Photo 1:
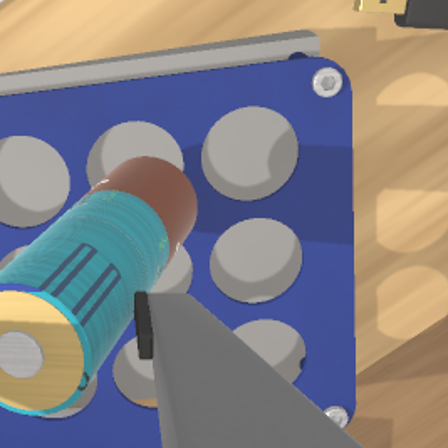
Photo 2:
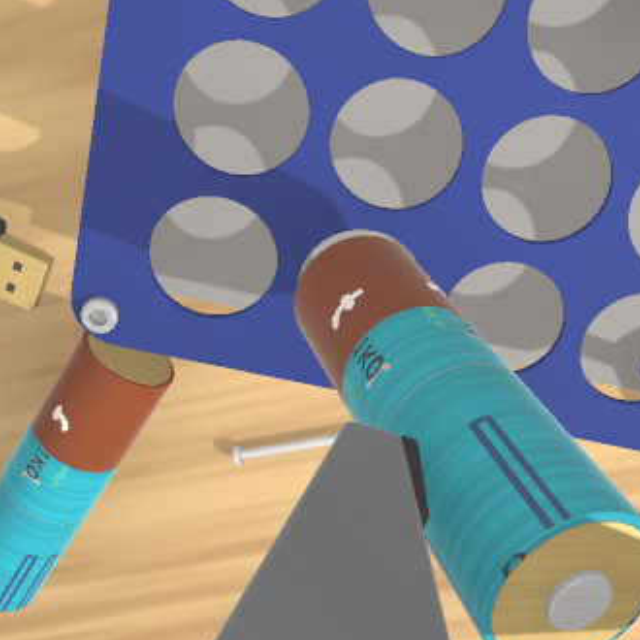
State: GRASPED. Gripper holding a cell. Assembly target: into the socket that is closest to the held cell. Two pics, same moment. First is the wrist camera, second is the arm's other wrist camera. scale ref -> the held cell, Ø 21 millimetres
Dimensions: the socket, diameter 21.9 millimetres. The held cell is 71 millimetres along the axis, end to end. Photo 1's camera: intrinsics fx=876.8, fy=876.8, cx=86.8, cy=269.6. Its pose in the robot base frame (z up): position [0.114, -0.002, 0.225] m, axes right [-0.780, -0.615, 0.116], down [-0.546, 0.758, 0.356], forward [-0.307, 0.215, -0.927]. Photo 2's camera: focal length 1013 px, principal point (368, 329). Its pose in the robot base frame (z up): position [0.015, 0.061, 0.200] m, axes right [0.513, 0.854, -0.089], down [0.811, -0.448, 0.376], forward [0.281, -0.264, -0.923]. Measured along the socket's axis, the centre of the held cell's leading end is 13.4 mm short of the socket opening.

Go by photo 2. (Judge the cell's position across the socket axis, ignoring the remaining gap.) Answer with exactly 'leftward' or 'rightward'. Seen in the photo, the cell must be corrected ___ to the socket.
rightward

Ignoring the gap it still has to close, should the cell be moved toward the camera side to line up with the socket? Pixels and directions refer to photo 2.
No

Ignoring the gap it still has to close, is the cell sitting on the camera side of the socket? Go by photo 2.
Yes

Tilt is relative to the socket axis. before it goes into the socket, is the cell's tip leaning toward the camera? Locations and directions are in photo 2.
yes

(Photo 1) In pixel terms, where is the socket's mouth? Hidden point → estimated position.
(135, 169)

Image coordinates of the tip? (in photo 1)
(149, 204)

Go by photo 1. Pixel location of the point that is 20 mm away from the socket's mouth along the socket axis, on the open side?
(140, 195)

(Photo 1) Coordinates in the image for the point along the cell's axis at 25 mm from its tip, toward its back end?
(114, 244)

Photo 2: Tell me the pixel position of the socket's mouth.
(360, 290)

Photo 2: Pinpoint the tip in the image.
(356, 295)

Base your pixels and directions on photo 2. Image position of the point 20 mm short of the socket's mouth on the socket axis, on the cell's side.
(362, 337)

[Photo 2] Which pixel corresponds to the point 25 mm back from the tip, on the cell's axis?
(414, 374)

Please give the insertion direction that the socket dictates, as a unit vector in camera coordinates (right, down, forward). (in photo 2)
[-0.03, -0.40, 0.92]

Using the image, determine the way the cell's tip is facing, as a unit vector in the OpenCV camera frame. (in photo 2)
[-0.33, -0.47, 0.82]

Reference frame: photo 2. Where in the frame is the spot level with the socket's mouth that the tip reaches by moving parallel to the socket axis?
(355, 266)

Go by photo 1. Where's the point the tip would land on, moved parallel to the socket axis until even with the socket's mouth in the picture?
(145, 186)

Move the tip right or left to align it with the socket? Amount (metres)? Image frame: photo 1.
0.0014 m left

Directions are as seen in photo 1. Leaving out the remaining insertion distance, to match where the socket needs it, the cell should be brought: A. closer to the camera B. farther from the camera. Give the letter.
A
